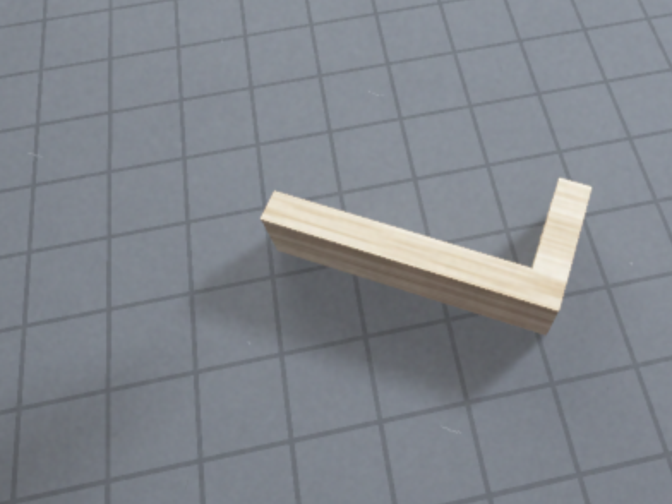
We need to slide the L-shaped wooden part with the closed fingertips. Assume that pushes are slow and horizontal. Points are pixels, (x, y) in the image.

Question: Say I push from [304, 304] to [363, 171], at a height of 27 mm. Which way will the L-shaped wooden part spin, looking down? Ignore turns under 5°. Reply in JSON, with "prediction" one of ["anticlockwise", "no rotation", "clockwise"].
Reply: {"prediction": "clockwise"}
